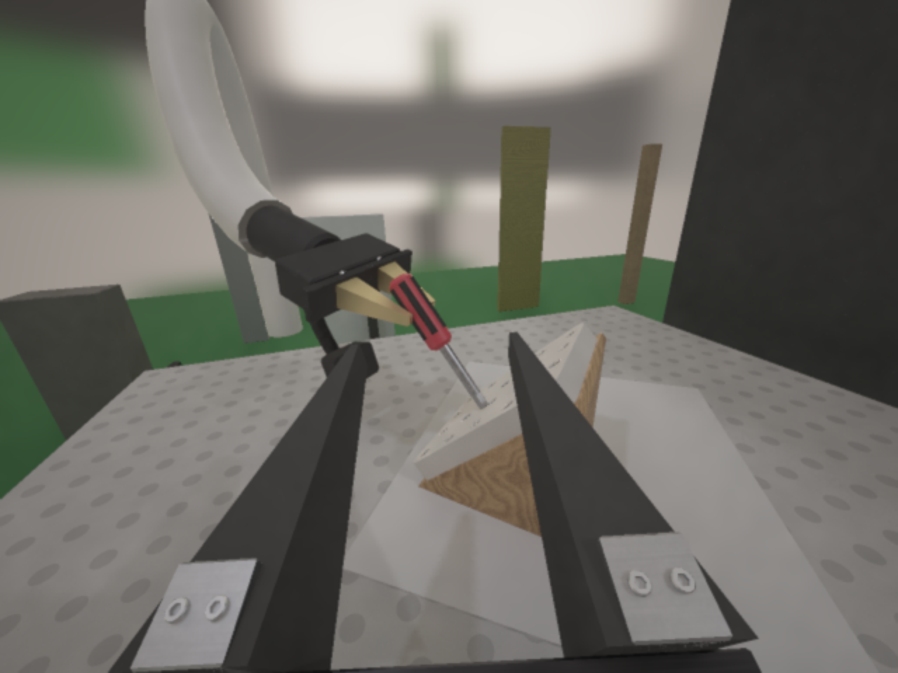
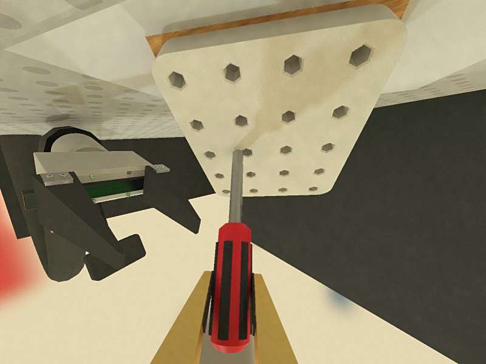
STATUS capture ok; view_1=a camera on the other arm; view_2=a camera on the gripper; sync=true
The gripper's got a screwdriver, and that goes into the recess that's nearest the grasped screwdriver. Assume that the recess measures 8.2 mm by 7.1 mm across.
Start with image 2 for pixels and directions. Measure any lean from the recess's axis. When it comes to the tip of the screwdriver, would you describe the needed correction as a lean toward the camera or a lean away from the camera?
Away
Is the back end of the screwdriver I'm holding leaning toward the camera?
No.
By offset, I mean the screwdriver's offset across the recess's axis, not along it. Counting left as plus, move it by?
-5.8 mm
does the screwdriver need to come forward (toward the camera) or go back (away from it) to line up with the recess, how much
back, 2.0 mm
